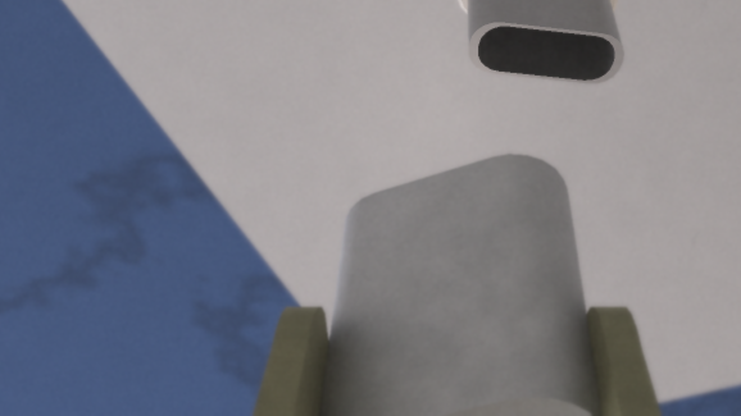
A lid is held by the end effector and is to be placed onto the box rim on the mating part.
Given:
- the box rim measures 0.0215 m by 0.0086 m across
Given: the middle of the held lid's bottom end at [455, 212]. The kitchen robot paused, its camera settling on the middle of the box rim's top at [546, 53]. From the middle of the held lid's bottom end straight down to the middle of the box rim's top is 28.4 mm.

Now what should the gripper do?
Roll the lid 29.8° clockwise, as seen from its back end. Move the lid 13 mm to the right and 1 mm nearer to the camera. Then push it straight on.

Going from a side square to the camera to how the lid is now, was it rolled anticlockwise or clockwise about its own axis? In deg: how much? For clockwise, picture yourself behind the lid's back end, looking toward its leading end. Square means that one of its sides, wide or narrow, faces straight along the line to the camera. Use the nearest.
22.0° anticlockwise

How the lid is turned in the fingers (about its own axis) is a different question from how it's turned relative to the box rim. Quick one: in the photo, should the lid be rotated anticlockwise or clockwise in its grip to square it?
It should be rotated clockwise in its grip.

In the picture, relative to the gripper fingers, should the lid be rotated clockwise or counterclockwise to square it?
It should be rotated clockwise.
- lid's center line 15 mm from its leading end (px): [455, 320]
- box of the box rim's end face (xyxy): [468, 22, 624, 83]
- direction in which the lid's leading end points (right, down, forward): [0.00, -0.59, 0.81]
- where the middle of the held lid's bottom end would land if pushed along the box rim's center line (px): [454, 65]
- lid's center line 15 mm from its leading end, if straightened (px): [455, 320]
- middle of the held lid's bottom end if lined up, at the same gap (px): [567, 199]
